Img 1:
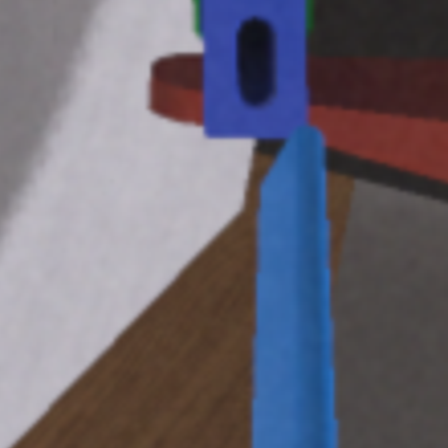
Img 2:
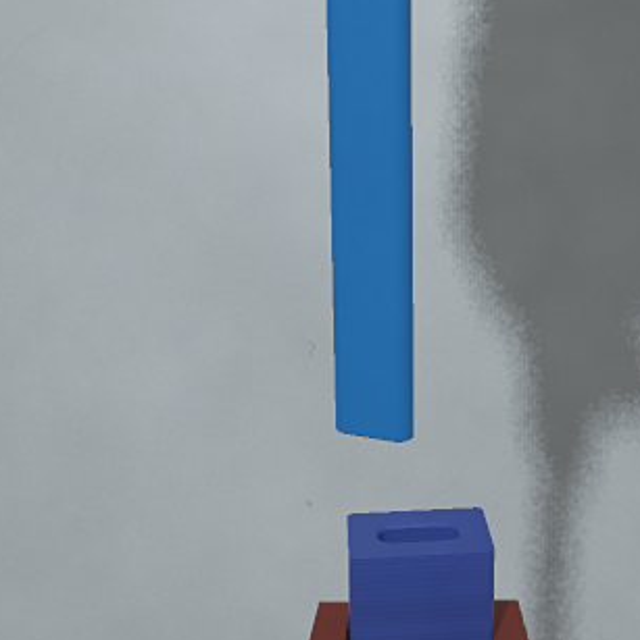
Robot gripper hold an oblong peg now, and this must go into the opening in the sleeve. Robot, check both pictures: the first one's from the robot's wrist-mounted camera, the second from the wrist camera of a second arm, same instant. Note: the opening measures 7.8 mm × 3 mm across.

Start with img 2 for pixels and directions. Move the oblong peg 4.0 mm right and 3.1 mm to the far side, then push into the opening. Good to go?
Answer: No. Twist the oblong peg 29° counterclockwise, as seen from its tail end. Then make that move, and slide it straight in.
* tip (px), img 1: (291, 165)
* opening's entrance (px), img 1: (254, 62)
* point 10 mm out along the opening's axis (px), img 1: (255, 107)
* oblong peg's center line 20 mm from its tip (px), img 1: (292, 280)
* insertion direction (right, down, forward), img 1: [-0.04, -0.23, 0.97]
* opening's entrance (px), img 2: (418, 532)
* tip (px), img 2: (374, 433)
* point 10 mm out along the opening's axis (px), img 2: (418, 435)
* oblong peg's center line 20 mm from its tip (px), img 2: (371, 216)
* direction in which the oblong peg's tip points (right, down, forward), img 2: [0.00, 0.98, 0.22]
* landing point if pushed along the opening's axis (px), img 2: (376, 549)
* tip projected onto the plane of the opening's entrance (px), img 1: (288, 110)
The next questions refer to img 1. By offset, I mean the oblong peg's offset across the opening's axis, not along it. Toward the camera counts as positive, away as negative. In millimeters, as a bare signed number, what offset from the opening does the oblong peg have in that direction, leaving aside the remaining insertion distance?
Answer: -4.3
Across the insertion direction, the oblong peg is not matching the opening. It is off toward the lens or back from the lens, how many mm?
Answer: Back from the lens, 4.3 mm.
